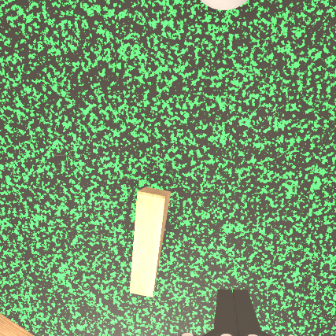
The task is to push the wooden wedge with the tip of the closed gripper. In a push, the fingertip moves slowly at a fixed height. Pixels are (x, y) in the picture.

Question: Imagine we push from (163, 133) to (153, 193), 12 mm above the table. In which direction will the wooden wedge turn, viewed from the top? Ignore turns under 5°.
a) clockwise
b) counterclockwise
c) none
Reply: c
